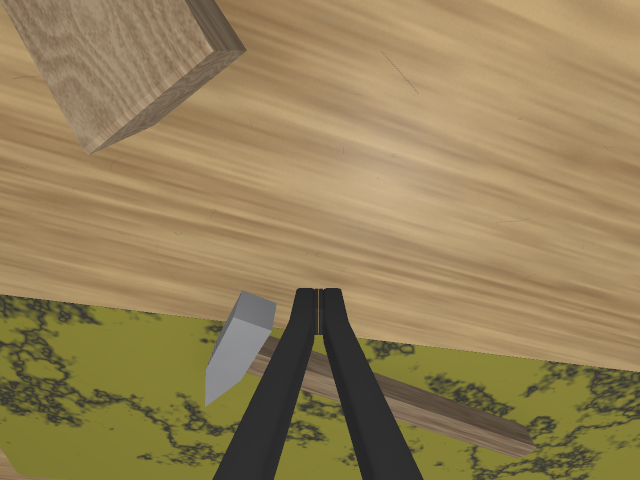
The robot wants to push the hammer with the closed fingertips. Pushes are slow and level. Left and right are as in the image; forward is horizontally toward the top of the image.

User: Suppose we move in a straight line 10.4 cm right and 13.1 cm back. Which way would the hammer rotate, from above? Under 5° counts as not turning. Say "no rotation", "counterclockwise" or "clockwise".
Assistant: clockwise

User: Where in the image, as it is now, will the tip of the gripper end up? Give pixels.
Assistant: (461, 435)

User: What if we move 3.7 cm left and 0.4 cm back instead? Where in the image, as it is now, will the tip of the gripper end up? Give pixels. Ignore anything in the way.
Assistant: (248, 306)
